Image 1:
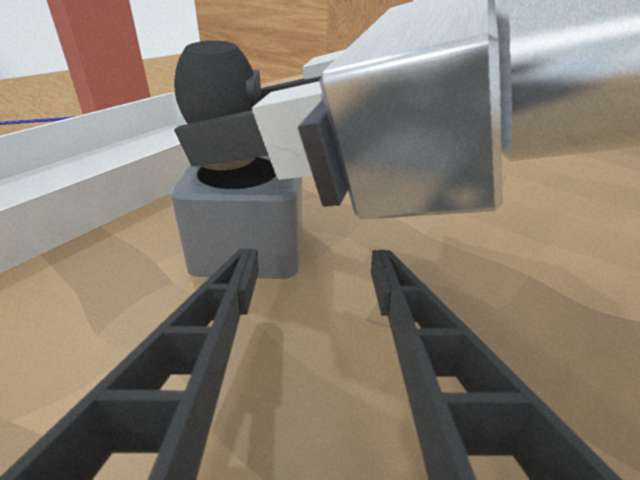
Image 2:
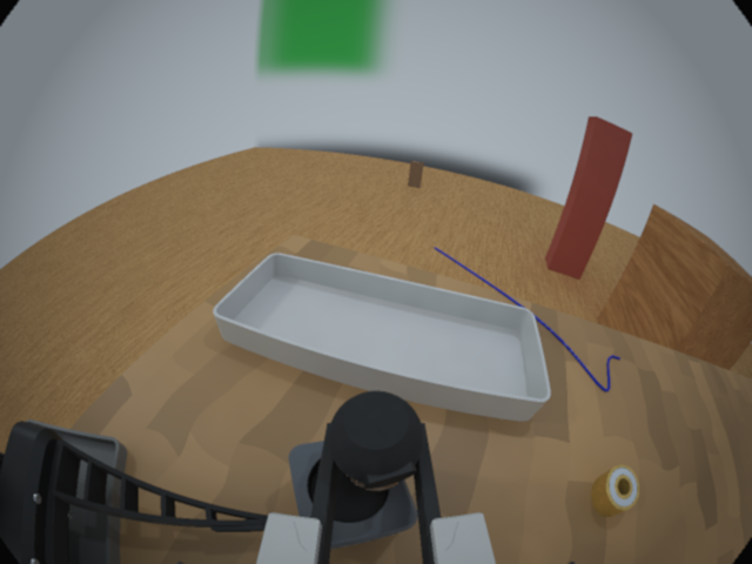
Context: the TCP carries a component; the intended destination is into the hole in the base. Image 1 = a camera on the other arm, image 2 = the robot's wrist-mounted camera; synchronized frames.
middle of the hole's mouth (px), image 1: (238, 171)
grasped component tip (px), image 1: (225, 154)
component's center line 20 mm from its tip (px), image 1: (219, 110)
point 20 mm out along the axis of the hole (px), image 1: (233, 123)
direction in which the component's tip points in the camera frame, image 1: [-0.02, 0.77, 0.64]
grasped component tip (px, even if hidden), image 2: (375, 459)
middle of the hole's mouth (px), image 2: (348, 484)
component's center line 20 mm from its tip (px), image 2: (375, 445)
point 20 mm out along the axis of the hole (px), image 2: (348, 473)
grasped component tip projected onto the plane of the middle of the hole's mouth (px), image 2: (375, 460)
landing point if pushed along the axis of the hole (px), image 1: (226, 157)
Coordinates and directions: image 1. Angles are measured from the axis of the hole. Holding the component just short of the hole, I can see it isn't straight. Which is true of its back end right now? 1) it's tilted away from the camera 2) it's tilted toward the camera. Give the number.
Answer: 2
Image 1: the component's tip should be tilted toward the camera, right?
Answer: yes
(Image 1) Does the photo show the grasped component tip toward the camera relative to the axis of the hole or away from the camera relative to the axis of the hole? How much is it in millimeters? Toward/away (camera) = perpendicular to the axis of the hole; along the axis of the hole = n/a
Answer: 15.7 mm away
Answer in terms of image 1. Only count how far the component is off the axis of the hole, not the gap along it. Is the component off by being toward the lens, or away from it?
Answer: Away from the lens, 15.7 mm.
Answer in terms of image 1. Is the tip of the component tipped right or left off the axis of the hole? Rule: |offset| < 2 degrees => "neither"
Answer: neither
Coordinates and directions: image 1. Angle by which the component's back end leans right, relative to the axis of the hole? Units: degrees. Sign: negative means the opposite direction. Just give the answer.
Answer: 0
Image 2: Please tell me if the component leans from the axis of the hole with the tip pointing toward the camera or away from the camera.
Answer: away
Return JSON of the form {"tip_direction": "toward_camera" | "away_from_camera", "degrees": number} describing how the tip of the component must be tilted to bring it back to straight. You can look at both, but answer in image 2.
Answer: {"tip_direction": "toward_camera", "degrees": 3}
